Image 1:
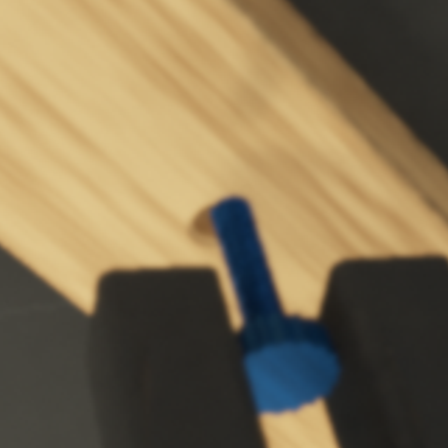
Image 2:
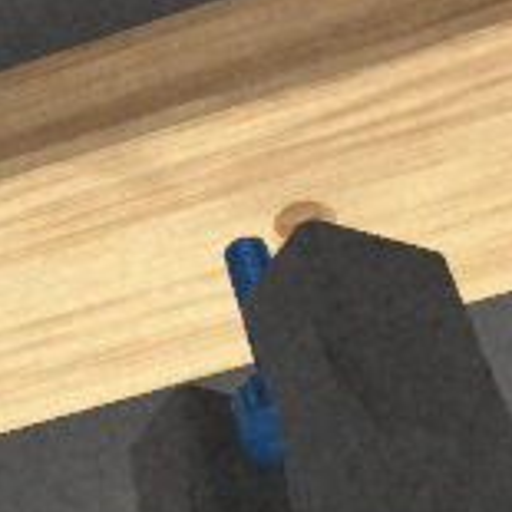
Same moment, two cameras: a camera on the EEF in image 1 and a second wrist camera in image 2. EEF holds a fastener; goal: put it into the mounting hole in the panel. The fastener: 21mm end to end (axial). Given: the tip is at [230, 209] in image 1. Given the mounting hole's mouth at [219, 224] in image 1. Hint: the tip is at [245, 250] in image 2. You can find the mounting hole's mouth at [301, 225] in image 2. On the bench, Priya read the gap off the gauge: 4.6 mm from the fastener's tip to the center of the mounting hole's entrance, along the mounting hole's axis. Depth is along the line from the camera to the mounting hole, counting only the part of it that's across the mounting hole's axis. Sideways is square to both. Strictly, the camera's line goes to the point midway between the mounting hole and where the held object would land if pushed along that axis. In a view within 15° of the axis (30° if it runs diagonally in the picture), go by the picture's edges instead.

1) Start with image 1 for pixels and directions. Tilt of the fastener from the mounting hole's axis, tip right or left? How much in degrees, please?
0 degrees
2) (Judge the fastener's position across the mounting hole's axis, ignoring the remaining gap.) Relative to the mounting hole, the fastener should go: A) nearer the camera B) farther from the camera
B
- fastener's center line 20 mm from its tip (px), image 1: [280, 371]
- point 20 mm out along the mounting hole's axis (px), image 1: [265, 380]
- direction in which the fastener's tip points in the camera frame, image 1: [-0.03, -0.71, 0.71]
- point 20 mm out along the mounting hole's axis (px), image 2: [358, 389]
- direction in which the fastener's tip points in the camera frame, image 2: [-0.03, -0.71, 0.71]
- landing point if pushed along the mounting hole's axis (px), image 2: [234, 215]
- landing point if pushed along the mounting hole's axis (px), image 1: [220, 175]
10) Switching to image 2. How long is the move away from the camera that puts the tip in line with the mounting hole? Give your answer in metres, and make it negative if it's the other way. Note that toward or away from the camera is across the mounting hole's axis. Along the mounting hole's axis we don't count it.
0.0038
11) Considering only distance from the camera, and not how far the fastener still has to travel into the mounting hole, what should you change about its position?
Move it farther from the camera
